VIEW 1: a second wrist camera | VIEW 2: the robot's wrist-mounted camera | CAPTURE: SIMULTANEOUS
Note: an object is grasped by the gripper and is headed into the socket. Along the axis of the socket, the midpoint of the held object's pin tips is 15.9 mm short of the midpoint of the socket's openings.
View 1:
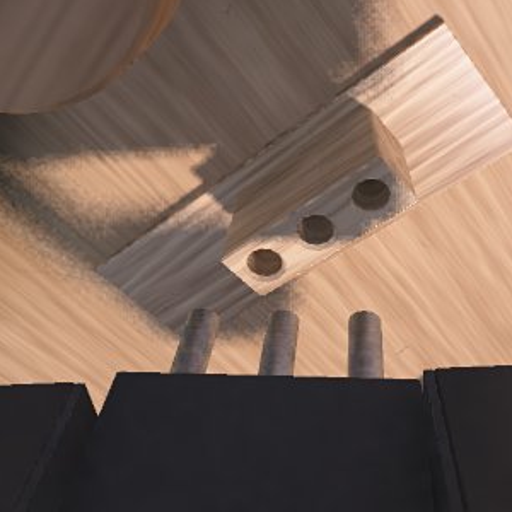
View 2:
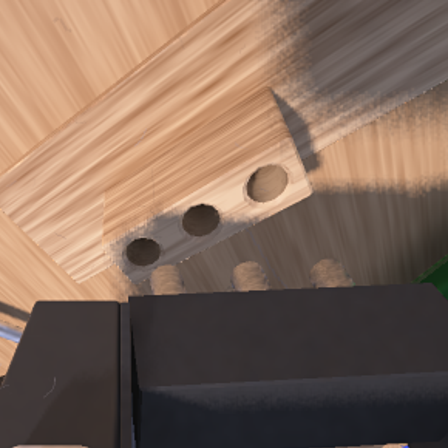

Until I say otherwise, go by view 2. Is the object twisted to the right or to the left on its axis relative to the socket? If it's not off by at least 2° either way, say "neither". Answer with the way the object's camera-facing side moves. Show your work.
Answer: Across its leading end, its midline runs from (151, 279) to (339, 270)
Matched to the socket, that would run from (165, 319) to (341, 221)
So it's rolled about 35° to the right
So: Right
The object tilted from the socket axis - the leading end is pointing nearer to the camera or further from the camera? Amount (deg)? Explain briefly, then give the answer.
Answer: If it were straight, the object would be seen about 44° from end-on
It's seen about 40° from end-on
Its back end leans 44 - 40 = 4° nearer to the camera, so its leading end points further from the camera
So: Further, 4°
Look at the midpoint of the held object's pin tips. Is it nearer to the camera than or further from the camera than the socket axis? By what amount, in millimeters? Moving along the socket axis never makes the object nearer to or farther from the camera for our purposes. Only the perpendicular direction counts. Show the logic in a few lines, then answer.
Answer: View 2: leading end at (246, 274), socket at (201, 223)
View 1: leading end at (283, 319), socket at (315, 232)
Let g be the gap along the axis, d the offset away from view 2's camera, and s the offset to the right in view 2
s ≈ 5.3 mm
In view 2 it looks 8.6 mm out along the axis: 0.59 g + 0.8 d - 0.04 s = 8.6
In view 1 it looks 12.4 mm out along the axis: 0.65 g - 0.7 d + 0.3 s = 12.4
Solving: g = 15.9 mm, d = -0.7 mm
So: Nearer, 0.7 mm
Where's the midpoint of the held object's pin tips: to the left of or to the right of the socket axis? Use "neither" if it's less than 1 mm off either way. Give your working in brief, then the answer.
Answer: Leading end at (246, 274), socket at (201, 223)
Gap along the axis ≈ 15.9 mm
Pushed straight in, it lands at (231, 211)
Its miss has a component of 32.0 px to the right
Scale that way ≈ 6.04 px/mm
Offset = 32.0 / 6.04 = 5.3 mm
So: Right
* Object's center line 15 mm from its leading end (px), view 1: (267, 430)
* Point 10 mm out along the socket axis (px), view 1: (315, 275)
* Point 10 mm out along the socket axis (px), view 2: (207, 261)
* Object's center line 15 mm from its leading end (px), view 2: (276, 345)
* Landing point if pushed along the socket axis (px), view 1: (289, 245)
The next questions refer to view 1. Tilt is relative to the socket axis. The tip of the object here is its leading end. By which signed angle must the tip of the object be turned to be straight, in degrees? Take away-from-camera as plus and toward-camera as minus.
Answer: +7°
